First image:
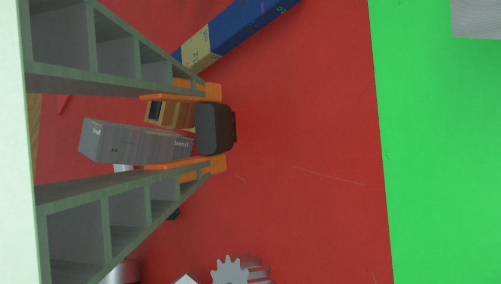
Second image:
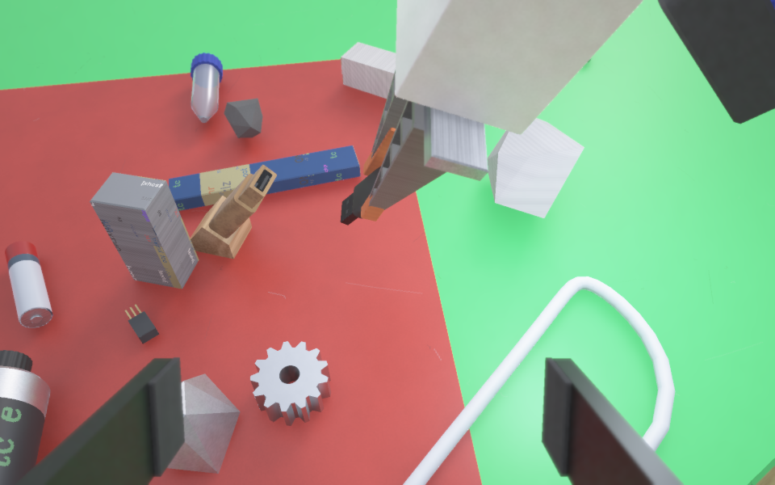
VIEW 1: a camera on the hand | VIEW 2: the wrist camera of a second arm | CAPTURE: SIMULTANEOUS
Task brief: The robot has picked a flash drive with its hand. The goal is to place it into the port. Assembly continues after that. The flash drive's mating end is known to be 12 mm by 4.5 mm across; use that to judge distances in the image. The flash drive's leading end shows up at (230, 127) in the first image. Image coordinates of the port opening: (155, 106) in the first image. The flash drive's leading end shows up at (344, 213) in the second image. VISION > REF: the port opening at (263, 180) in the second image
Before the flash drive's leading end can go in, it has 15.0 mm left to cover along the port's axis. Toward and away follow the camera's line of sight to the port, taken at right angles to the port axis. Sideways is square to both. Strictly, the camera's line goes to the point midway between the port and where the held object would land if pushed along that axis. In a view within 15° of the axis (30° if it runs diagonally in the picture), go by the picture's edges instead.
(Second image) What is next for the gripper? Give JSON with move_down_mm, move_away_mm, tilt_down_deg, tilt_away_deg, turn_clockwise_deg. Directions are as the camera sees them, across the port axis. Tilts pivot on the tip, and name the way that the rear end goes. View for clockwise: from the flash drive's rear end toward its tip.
{"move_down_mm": -37.2, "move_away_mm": -10.8, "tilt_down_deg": 0, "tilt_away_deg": 0, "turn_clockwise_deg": 18}
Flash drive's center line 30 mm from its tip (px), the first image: (210, 128)
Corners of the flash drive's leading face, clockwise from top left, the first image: (224, 112), (235, 111), (237, 141), (226, 142)
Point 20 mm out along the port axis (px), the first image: (135, 104)
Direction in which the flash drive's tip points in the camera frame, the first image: [0.17, -0.05, 0.98]
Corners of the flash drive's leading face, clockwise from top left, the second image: (341, 201), (349, 204), (348, 225), (340, 222)
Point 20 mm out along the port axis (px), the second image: (283, 159)
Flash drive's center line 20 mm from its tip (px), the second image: (368, 194)
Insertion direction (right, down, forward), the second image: [-0.59, 0.39, 0.71]
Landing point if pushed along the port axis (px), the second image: (328, 226)
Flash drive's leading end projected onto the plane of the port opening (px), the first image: (238, 126)
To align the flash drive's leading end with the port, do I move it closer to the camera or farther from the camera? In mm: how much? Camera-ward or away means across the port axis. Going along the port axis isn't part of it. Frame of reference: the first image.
Farther, 38 mm
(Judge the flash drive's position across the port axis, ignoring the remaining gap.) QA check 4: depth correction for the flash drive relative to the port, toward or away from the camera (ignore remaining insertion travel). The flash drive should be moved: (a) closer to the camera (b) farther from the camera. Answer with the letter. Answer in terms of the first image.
b
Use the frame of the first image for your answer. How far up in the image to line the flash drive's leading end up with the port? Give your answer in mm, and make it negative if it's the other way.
8
